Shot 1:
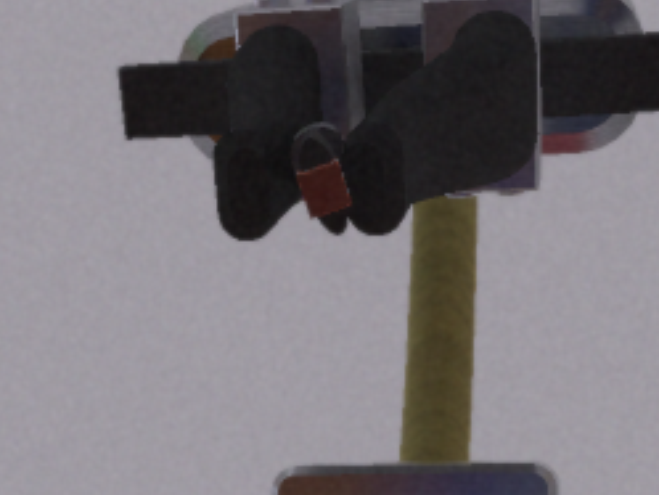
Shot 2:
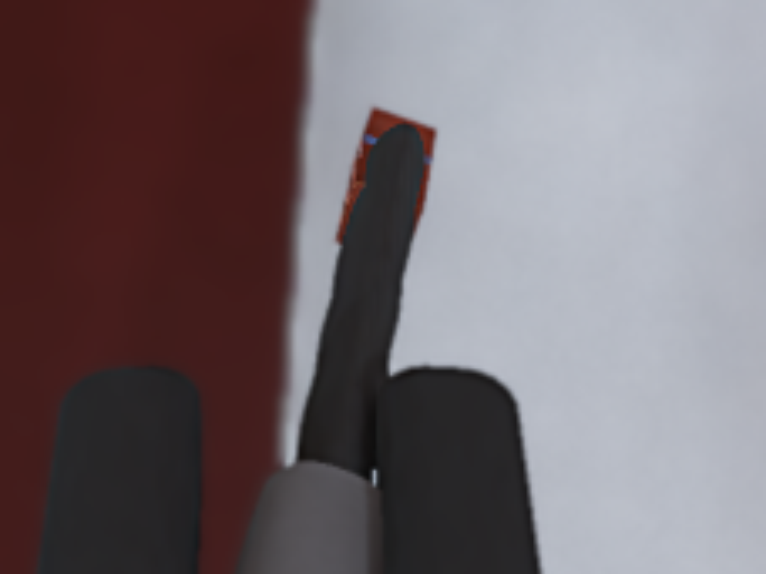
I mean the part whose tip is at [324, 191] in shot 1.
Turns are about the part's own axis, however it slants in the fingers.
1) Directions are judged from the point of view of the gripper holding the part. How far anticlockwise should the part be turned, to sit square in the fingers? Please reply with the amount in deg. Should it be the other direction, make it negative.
16.1

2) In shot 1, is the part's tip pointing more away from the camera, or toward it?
toward

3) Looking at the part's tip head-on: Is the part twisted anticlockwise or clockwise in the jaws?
anticlockwise
